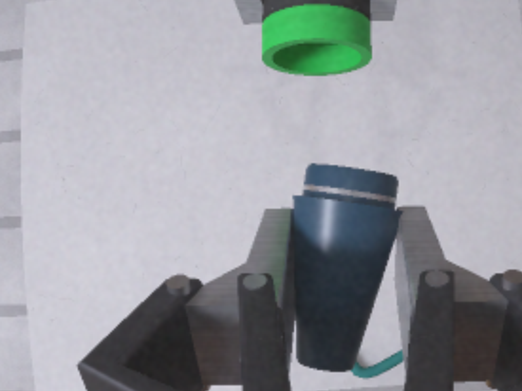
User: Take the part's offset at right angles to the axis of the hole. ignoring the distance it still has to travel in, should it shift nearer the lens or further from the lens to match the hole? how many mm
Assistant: further from the lens, 4.1 mm
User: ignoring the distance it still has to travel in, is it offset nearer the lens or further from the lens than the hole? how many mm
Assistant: nearer the lens, 4.1 mm
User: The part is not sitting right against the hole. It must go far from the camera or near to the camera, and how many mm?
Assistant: Far from the camera, by 4.1 mm.
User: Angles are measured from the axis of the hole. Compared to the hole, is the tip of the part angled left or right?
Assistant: Right.
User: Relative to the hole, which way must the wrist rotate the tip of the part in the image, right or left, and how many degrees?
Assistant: Left, 9 degrees
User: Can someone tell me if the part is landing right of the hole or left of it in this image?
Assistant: It's landing right of it.
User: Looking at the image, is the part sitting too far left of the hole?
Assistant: No
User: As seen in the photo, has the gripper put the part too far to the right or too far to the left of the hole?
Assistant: It has put it too far to the right.
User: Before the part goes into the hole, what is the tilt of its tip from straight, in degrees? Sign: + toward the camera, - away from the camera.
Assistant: +6°
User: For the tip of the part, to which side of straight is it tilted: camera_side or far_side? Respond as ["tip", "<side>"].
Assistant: ["tip", "camera_side"]
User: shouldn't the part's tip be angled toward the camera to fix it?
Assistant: no
